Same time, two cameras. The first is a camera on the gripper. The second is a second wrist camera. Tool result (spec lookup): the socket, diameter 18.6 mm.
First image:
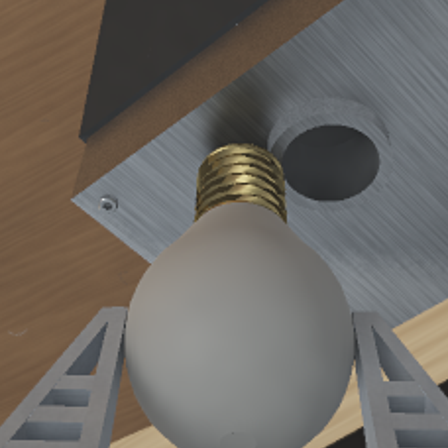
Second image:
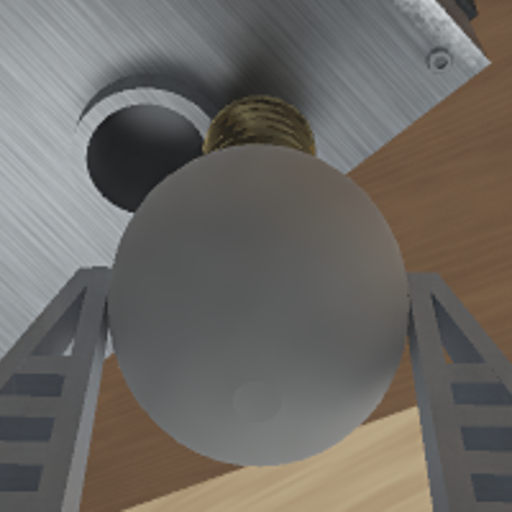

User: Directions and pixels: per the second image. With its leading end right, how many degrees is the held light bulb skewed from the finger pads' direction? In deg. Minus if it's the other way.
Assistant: 0
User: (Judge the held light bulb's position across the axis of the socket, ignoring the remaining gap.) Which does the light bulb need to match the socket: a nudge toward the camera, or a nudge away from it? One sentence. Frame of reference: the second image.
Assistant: It needs a nudge away from the camera.
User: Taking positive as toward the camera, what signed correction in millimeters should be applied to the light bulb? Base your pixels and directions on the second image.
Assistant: -4.8 mm
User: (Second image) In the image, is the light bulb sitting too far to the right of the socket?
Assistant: Yes
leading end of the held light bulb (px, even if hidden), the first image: (241, 175)
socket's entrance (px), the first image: (330, 164)
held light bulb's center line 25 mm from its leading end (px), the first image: (239, 274)
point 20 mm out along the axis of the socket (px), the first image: (340, 240)
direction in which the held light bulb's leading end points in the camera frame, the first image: [0.02, -0.49, 0.87]
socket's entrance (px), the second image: (147, 160)
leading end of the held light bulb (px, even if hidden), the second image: (259, 144)
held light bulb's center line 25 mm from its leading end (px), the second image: (258, 237)
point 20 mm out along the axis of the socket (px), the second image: (131, 233)
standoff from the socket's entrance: 0.1 mm
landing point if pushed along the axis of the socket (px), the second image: (259, 143)
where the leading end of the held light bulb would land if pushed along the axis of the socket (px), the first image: (241, 175)
